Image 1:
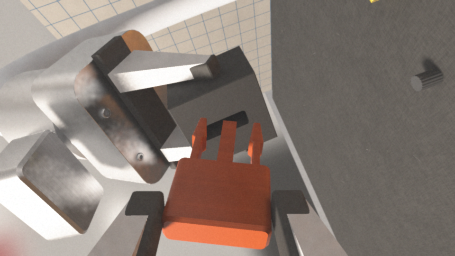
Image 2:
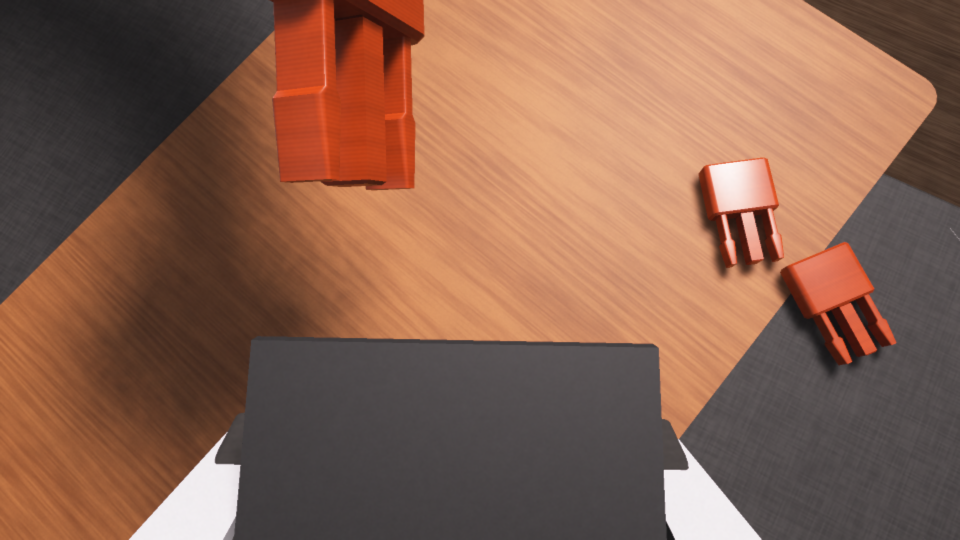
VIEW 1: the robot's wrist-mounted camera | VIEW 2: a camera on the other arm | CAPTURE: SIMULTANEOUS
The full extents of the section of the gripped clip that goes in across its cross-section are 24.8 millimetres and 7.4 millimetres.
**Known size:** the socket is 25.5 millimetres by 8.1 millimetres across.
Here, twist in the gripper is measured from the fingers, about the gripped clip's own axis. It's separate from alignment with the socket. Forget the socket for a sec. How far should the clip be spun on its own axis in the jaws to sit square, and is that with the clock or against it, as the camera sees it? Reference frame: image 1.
2 degrees against the clock

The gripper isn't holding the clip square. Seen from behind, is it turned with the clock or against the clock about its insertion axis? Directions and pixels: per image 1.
It's turned with the clock.

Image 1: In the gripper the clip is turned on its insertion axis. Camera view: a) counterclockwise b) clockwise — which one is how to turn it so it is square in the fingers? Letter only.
a

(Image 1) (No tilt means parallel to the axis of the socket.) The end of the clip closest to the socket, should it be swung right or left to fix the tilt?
It should be swung left.

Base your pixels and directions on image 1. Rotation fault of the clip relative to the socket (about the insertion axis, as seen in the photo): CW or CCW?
CW

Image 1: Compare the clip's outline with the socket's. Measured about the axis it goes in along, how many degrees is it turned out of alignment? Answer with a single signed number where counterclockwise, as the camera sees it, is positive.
-24 degrees

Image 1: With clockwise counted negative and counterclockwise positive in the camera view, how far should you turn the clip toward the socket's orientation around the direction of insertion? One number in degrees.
+24°

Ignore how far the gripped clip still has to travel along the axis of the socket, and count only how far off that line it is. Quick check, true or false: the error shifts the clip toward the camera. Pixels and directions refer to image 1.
True

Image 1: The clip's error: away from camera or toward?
Toward the camera.

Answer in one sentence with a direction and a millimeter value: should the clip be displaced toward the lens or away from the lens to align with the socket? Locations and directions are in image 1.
It should be displaced 15.4 mm away from the lens.
